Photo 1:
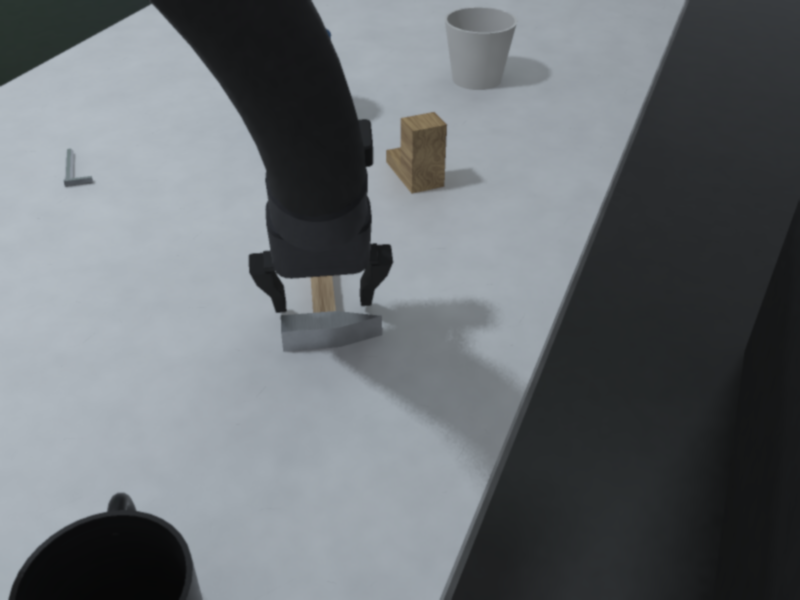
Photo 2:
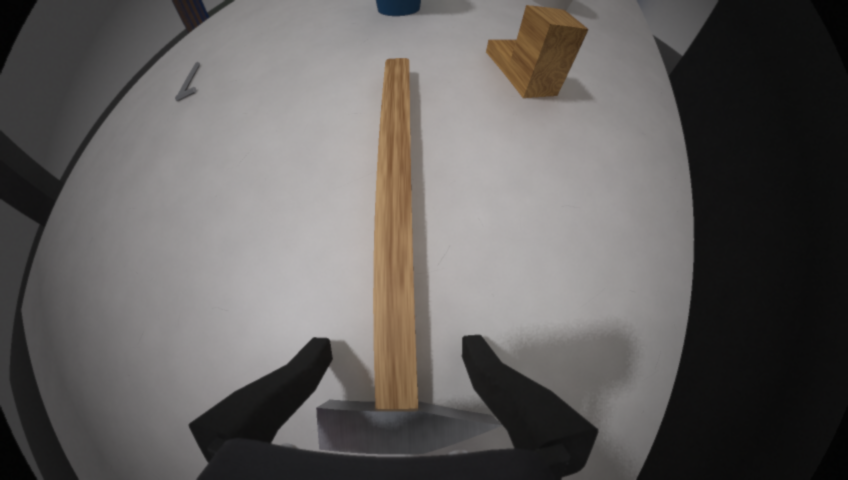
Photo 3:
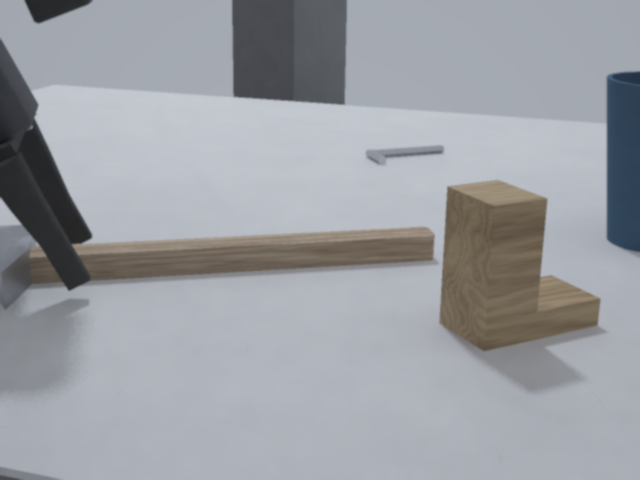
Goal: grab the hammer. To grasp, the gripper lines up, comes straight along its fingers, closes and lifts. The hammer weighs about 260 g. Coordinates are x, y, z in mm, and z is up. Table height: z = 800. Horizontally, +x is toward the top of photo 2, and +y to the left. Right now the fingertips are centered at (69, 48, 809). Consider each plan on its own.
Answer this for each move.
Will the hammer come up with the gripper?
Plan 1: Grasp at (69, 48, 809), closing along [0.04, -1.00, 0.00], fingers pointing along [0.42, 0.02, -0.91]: Yes.
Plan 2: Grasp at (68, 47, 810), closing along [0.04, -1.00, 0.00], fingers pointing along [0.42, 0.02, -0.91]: Yes.
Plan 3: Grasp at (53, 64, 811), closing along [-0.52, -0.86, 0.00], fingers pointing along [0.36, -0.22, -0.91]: No.
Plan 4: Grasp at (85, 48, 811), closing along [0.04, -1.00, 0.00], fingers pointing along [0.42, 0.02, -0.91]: Yes.
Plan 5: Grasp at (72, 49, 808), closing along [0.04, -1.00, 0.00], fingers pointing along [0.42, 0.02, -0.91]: Yes.
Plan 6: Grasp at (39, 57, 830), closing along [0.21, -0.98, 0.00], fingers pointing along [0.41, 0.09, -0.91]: No.
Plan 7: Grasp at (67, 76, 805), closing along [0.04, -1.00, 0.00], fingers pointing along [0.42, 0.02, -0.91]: No.
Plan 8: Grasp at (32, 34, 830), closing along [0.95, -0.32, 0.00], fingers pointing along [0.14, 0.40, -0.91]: No.
